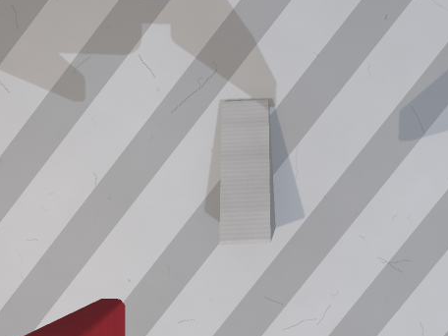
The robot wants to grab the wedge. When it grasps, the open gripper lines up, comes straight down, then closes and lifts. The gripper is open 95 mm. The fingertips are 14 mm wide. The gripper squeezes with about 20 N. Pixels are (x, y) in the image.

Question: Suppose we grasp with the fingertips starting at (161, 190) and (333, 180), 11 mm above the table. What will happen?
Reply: It's held firmly, and lifts cleanly.
